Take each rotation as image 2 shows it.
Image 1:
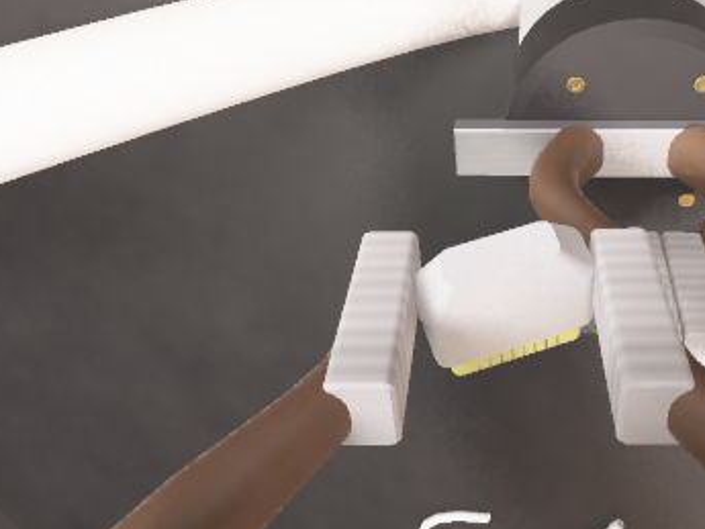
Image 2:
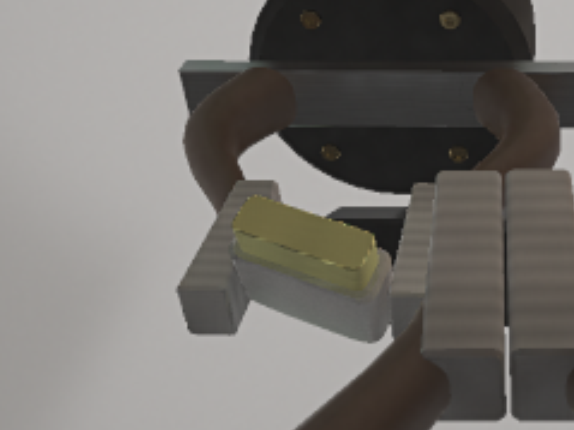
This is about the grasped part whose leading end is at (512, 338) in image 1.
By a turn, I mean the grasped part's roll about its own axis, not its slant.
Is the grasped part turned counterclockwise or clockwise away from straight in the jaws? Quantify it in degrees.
Clockwise, 16 degrees
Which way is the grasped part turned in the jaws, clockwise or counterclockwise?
Clockwise
